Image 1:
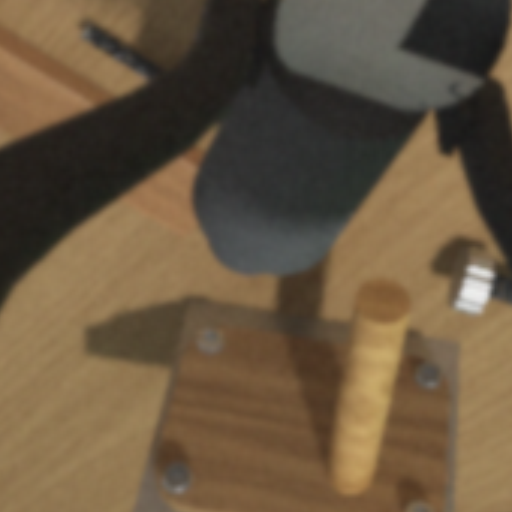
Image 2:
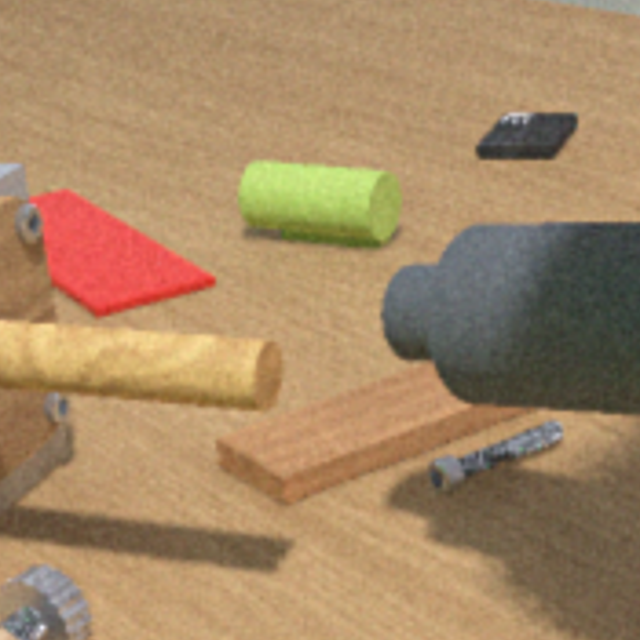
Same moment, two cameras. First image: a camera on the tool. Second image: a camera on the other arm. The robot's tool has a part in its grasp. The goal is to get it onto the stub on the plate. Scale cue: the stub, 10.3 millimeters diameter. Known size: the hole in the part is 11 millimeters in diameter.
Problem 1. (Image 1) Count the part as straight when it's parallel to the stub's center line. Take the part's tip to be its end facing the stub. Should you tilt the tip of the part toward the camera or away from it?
toward
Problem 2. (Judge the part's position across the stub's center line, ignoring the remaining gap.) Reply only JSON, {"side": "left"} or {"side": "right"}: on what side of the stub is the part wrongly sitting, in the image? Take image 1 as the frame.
{"side": "left"}
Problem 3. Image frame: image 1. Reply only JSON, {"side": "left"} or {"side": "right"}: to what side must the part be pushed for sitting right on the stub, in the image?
{"side": "right"}
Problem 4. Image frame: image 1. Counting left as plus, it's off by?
26 mm
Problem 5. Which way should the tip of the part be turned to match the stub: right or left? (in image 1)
Right
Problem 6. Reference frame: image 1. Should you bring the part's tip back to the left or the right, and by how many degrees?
The right, 15°
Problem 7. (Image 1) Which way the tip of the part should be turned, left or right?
It should be turned to the right.
